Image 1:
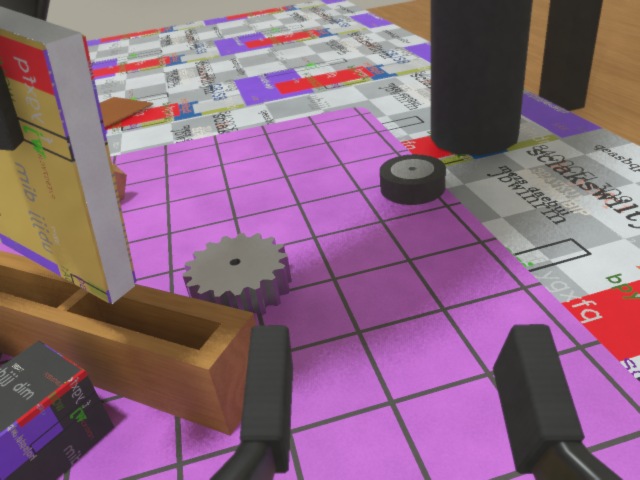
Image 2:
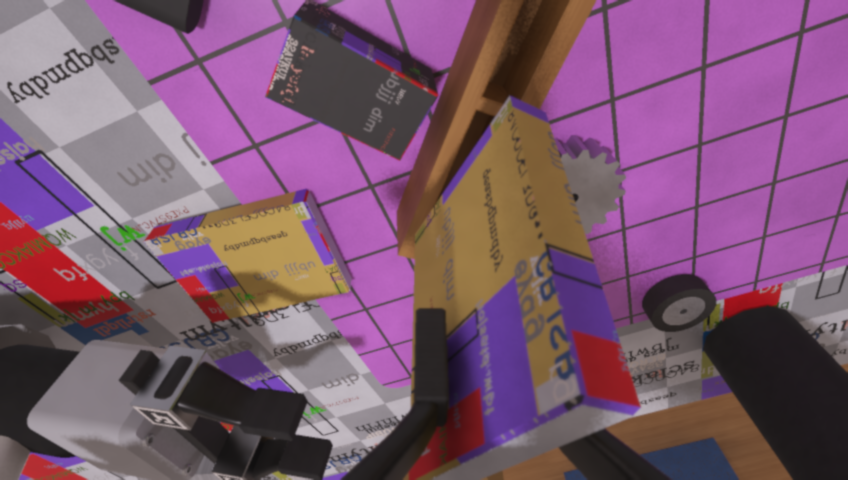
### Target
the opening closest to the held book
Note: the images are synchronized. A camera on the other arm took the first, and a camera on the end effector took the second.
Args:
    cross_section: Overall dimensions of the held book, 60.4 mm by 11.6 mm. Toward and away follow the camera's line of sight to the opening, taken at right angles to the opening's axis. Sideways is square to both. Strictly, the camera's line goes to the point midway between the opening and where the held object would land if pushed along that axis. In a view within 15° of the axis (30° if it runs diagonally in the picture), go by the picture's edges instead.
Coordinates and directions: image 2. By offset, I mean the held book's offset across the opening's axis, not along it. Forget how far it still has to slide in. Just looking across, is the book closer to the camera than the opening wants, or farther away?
closer
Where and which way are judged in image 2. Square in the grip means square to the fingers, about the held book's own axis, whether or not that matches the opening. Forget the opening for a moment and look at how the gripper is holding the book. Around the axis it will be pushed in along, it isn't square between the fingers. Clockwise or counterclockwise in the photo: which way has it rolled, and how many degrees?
clockwise, 26 degrees
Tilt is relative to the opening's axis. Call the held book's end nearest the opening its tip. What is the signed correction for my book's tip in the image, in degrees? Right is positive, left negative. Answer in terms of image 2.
-7°
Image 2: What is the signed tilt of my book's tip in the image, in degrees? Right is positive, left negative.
7°
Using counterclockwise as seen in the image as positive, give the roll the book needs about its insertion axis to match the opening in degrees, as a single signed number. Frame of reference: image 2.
5
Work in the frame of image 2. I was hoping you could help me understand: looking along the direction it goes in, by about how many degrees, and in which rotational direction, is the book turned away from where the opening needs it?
5° clockwise
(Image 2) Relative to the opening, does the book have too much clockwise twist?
Yes.
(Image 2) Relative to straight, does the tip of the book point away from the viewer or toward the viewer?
toward
